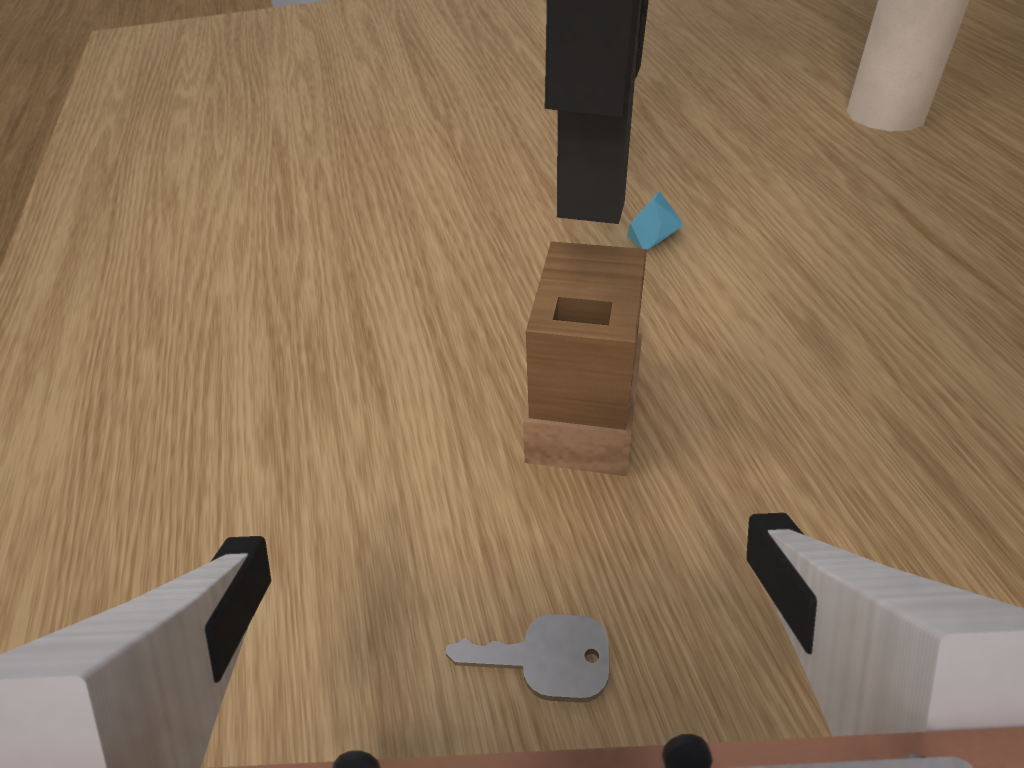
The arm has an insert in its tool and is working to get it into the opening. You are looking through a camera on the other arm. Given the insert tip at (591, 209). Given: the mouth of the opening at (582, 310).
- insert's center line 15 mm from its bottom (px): (593, 157)
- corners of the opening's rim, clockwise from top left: (558, 296), (612, 302), (608, 325), (552, 319)
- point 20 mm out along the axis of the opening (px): (584, 255)
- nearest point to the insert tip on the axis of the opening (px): (586, 210)
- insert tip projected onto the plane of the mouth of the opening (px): (586, 310)

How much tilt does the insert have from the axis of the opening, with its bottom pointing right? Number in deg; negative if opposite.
0

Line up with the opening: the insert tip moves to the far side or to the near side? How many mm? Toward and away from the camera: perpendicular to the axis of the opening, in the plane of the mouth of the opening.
near side, 0.2 mm

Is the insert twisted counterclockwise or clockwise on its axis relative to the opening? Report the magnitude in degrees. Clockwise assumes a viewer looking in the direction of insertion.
clockwise, 3 degrees
